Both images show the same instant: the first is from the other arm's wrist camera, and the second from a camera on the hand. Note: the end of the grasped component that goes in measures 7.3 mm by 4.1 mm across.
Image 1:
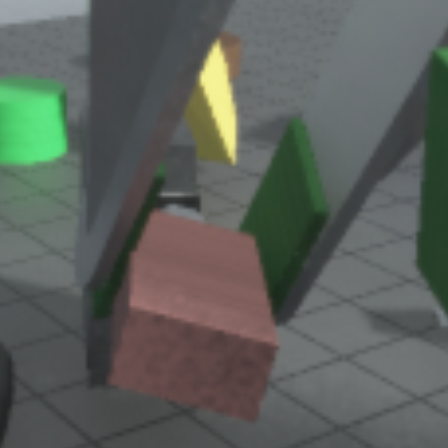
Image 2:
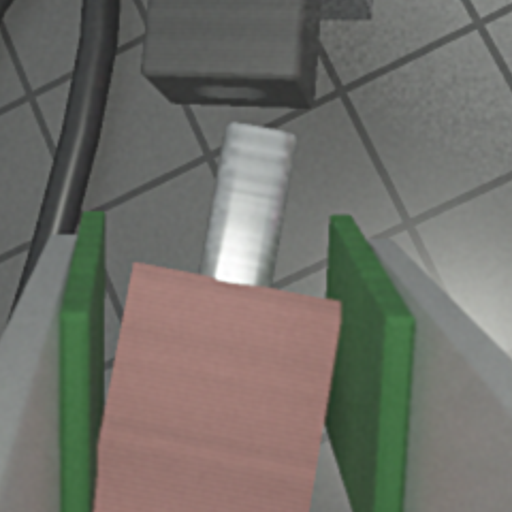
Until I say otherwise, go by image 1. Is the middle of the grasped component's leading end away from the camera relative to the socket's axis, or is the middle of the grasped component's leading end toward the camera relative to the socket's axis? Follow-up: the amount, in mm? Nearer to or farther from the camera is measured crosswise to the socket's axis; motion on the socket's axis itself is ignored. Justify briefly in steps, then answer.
Image 1: tip at (181, 217), socket at (153, 229)
Image 2: tip at (261, 130), socket at (229, 92)
Let g be the gap along the axis, d the offset away from image 1's camera, and s the offset to the right in image 1
s ≈ 5.3 mm
In image 1 it looks -0.6 mm out along the axis: 0.37 g + 0.93 d - 0.03 s = -0.6
In image 2 it looks 3.5 mm out along the axis: 0.97 g + 0.2 d - 0.11 s = 3.5
Solving: g = 4.7 mm, d = -2.3 mm
Answer: Toward, 2.3 mm

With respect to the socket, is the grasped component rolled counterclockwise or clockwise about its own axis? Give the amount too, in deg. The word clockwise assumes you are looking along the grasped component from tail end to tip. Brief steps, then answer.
Across its tip, its midline runs from (161, 212) to (202, 223)
Matched to the socket, that would run from (161, 217) to (202, 218)
So it's rolled about 15° clockwise
Answer: Clockwise, 15°

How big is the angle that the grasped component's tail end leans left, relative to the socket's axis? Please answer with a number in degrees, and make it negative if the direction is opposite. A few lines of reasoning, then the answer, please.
Tip at (181, 217)
50 mm back along its center line: (192, 351)
If it were straight, that would be at (228, 350)
The difference has a component of 35.2 px left
At about 7.55 px/mm, that's 35.2 / 7.55 = 4.7 mm
Its tail end leans asin(4.7 / 50) = 5° that way, so its tip points right
Answer: +5
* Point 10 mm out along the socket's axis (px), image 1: (159, 251)
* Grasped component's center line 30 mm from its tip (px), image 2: (207, 434)
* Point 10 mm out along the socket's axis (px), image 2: (221, 186)
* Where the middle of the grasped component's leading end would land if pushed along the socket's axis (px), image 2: (265, 84)
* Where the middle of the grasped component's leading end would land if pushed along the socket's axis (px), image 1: (178, 208)
